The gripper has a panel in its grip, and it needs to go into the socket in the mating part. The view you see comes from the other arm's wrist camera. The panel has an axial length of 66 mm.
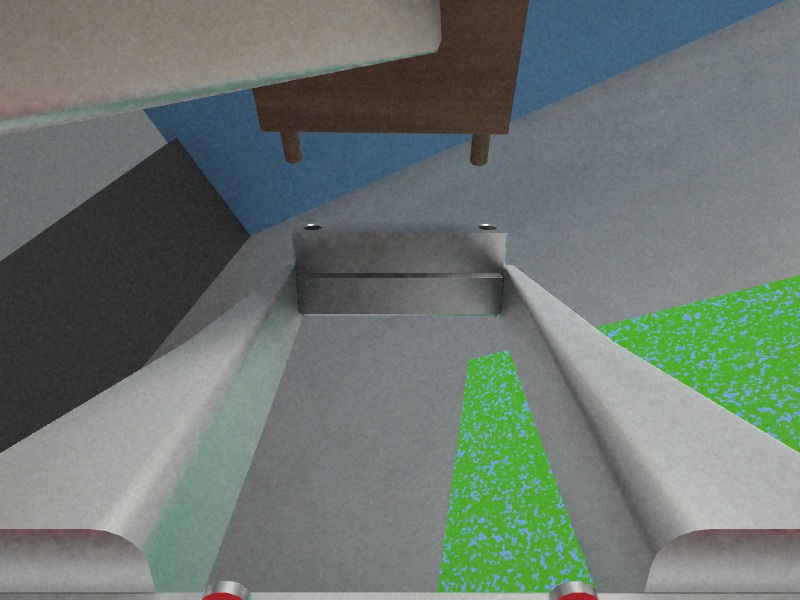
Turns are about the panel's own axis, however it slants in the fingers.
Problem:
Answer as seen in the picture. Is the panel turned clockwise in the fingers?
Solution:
yes

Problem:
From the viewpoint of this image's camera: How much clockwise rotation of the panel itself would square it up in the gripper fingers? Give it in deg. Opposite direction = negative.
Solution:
-32.1
